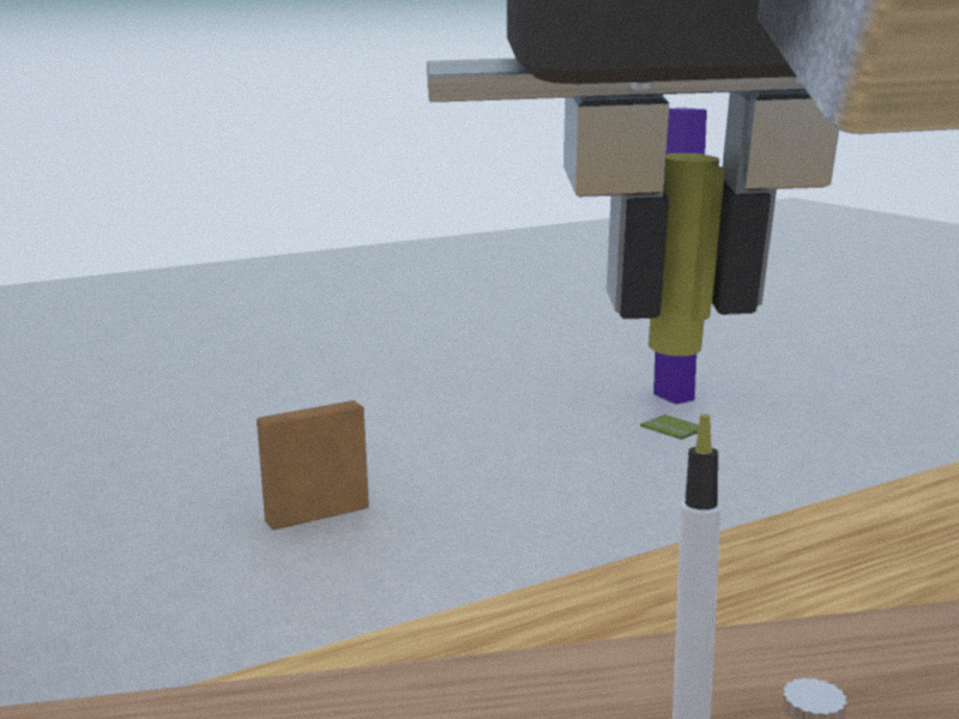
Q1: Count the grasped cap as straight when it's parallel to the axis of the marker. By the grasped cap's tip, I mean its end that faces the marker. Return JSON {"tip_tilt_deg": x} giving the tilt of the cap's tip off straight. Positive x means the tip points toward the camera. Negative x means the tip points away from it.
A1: {"tip_tilt_deg": -2.5}
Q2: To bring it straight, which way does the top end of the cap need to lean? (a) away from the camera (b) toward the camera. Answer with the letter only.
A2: a
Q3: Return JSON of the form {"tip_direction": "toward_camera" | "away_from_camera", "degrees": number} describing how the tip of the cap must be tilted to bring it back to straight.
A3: {"tip_direction": "toward_camera", "degrees": 2.5}
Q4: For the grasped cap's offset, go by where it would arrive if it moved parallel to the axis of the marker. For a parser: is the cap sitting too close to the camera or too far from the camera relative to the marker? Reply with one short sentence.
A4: It is too close to the camera.
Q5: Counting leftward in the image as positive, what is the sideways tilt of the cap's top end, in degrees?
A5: -2.8°
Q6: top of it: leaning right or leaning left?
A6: right
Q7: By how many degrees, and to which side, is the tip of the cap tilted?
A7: 2.8° to the left
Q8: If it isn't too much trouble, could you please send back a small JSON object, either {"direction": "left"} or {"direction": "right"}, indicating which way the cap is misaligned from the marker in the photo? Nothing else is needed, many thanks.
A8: {"direction": "left"}
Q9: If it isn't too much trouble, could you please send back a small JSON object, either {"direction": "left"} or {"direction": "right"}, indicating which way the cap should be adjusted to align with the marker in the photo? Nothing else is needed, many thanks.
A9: {"direction": "right"}
